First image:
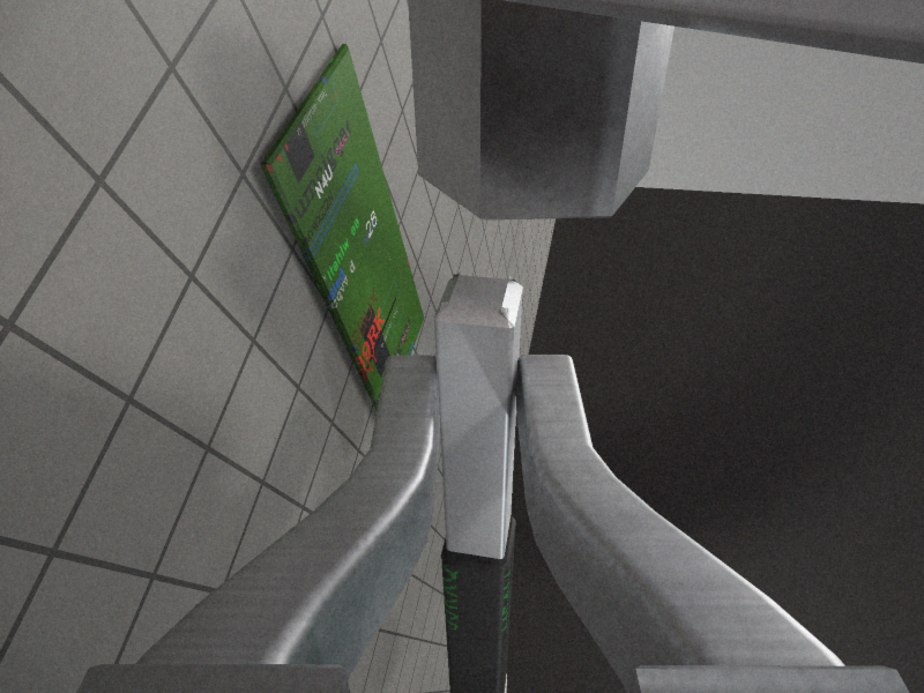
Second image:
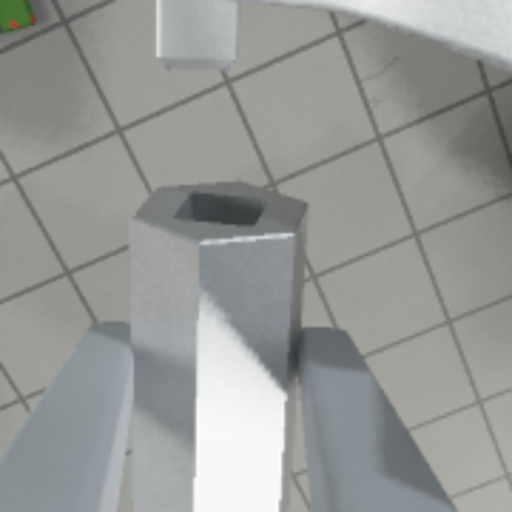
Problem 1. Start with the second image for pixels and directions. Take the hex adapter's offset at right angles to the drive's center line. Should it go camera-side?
No.
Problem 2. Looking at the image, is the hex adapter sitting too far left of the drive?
No
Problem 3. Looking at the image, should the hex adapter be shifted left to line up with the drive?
Yes
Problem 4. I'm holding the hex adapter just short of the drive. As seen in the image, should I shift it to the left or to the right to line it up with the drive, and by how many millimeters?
To the left, 3.2 mm
